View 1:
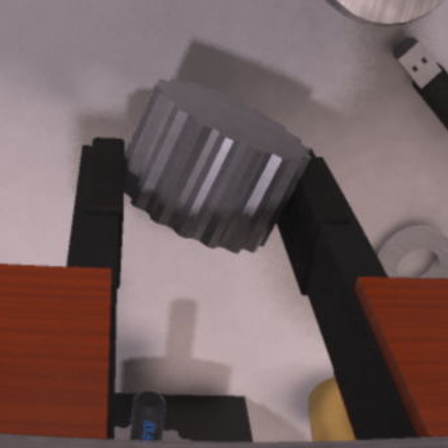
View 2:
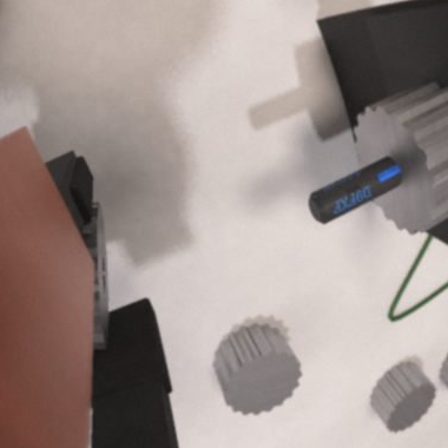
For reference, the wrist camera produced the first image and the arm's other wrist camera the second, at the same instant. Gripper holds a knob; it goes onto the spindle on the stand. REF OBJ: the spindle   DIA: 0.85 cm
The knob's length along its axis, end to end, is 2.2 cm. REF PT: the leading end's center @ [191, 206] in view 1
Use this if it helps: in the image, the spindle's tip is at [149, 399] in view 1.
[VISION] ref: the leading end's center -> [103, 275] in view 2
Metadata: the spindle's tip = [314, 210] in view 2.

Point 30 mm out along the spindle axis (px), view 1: [157, 303]
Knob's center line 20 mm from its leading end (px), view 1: [231, 125]
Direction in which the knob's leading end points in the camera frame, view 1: [-0.38, 0.84, 0.38]
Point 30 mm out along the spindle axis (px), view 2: [206, 259]
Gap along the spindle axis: 54 mm
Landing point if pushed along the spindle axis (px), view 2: [305, 187]
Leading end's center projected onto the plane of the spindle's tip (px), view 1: [171, 394]
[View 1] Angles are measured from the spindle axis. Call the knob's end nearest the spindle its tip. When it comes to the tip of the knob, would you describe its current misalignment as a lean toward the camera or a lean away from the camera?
Toward
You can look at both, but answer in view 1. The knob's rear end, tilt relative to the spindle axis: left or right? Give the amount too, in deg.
Right, 19°
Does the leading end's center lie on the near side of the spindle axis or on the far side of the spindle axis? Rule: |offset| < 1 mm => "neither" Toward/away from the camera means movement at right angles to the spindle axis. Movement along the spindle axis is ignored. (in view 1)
Far side
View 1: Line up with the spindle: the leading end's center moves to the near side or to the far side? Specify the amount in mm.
Near side, 2 mm
